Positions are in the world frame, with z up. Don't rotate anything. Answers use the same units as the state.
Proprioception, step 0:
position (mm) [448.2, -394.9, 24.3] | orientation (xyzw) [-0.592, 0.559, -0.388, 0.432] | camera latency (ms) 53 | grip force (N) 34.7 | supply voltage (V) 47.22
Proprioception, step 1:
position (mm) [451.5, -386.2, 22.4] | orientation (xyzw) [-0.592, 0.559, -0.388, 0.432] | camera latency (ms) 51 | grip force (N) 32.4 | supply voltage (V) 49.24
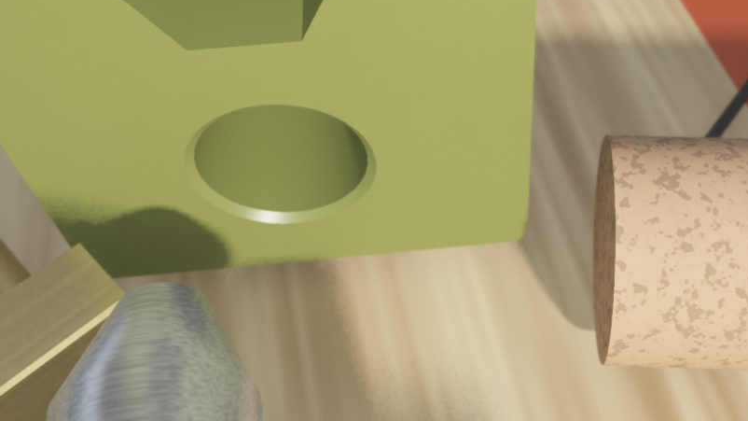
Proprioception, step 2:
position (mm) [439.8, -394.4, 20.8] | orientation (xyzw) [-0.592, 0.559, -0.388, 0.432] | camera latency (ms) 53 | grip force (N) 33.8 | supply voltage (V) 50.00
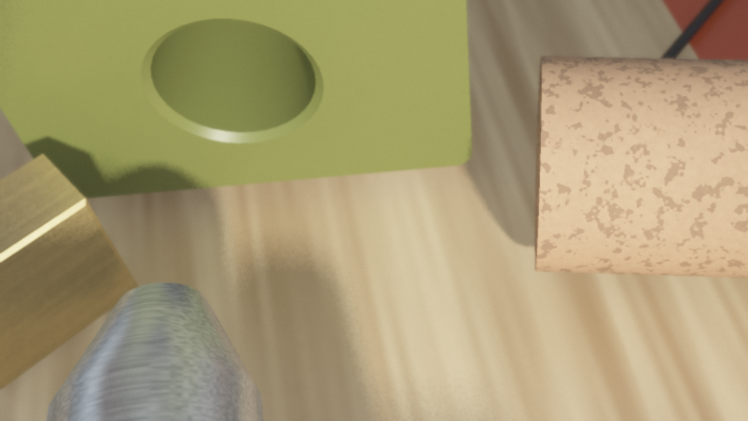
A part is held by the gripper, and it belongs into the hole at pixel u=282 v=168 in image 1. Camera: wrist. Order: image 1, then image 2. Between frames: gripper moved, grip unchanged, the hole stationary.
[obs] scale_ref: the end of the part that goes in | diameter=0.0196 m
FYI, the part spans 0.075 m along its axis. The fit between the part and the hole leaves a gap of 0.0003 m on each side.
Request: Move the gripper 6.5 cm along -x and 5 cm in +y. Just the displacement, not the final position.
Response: [-65.0, 50.0, 0.0]
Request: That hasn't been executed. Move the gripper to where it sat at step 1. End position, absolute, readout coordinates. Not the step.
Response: [451.5, -386.2, 22.4]
